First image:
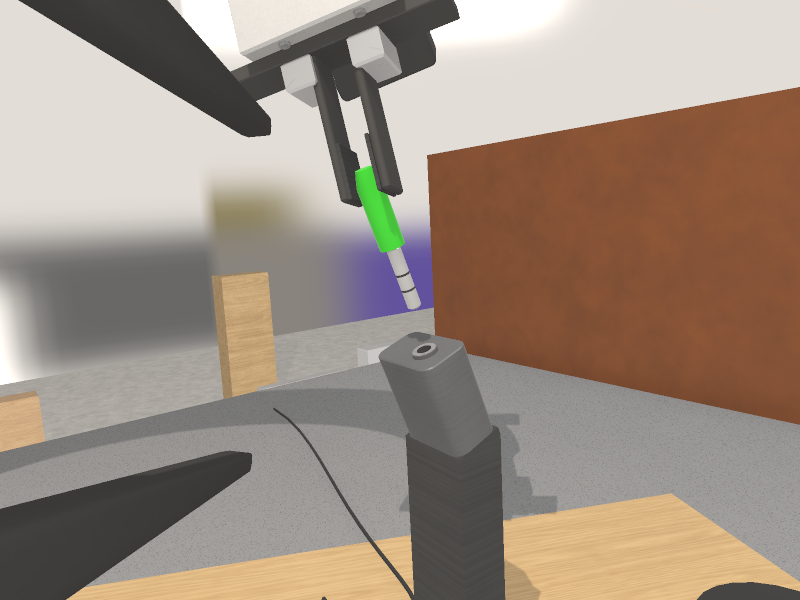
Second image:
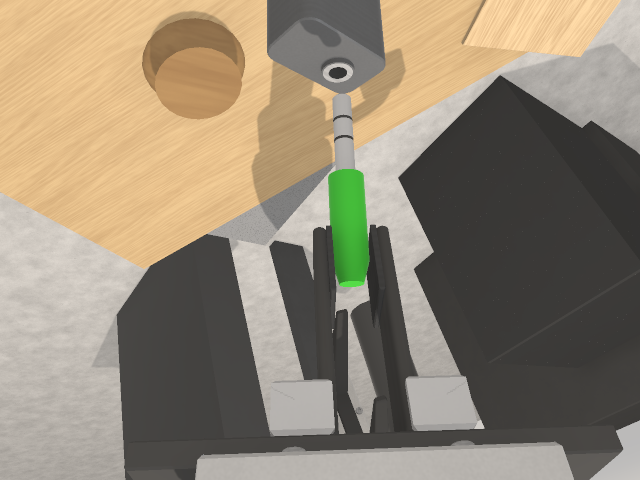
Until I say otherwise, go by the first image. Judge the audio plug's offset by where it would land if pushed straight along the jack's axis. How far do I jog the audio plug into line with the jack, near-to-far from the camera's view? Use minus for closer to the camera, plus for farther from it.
-9 mm

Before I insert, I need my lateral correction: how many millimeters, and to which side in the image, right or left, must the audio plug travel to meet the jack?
3 mm, left
